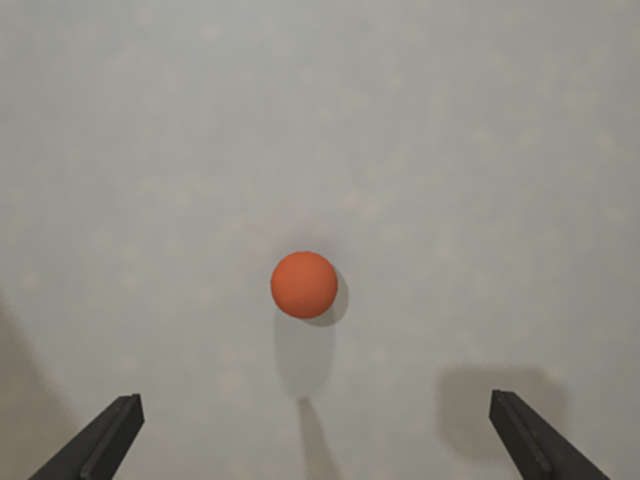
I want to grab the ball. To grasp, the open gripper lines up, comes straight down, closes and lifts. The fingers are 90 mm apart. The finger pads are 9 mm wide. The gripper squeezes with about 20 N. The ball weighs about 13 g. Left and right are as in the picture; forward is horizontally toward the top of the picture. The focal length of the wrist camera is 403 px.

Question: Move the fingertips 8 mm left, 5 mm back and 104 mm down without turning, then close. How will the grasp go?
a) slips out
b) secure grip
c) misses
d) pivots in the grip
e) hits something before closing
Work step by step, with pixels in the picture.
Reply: Open fingertips: (213, 274) and (389, 272)
Their height above the table: 18 mm
Way in: clear.
The fingers overlap it by 16 mm from their tips.
Width at the pads: 34 mm
Once gripped, the pads press on it about 15° from head-on.
Weight: about 13 g
Center of mass: (304, 284), 7 mm horizontally from the middle of where it's gripped
The pads can hold that.
Answer: b

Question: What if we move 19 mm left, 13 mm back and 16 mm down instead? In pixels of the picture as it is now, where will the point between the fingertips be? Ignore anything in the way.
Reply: (255, 404)

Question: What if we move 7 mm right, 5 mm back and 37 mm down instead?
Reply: (338, 345)

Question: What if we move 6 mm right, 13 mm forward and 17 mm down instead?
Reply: (338, 328)
